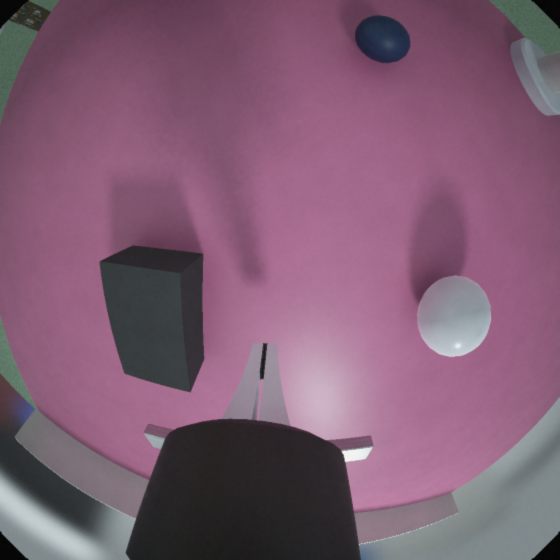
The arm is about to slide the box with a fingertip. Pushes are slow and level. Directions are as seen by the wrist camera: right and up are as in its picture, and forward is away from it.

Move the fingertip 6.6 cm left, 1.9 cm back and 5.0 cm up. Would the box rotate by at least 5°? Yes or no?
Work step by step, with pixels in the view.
The push goes from (265, 346) to (152, 265).
In the view, it goes mostly left.
The center of mass is at (157, 319). Projected to the push's height, it's at (152, 325).
The push's line passes above the center of mass.
Pushing left, above the center of mass, turns it counterclockwise.
Answer: Yes
